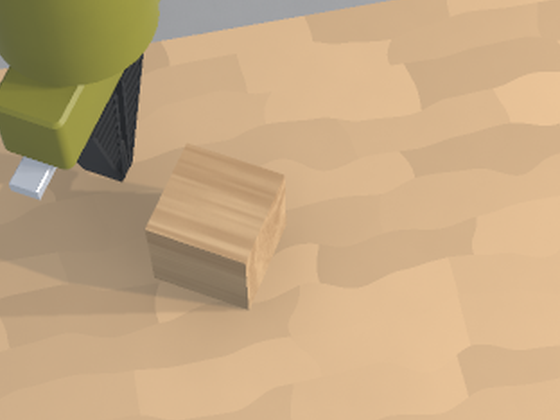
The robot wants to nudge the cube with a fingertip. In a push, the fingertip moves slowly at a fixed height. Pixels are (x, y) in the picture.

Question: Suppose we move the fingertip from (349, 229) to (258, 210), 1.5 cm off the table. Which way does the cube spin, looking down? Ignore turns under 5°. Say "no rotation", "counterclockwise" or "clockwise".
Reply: counterclockwise
